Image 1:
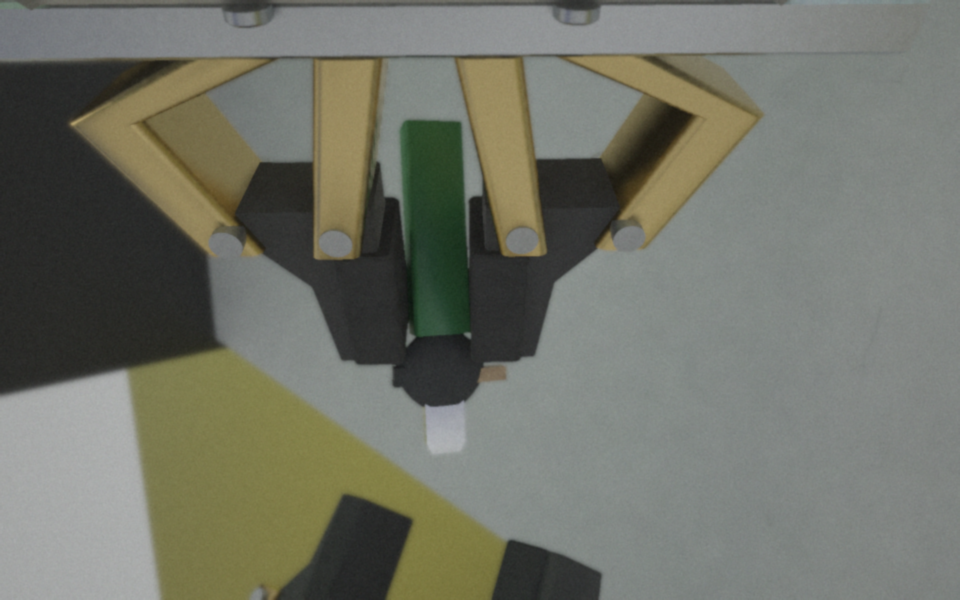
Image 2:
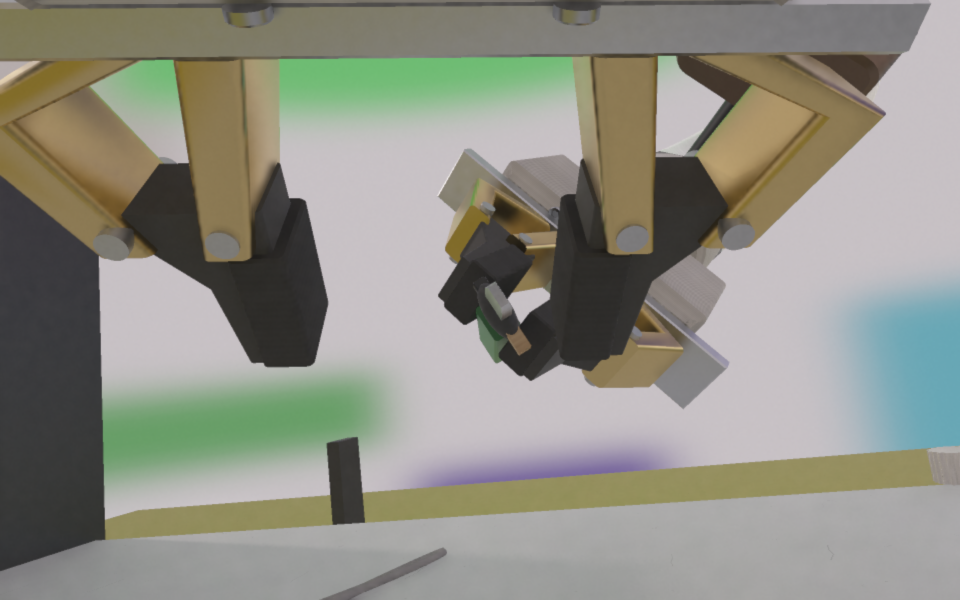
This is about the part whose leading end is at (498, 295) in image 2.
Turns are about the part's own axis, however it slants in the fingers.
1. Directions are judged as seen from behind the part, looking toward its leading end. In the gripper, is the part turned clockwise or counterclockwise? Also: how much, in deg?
counterclockwise, 14°

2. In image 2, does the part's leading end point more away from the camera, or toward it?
toward
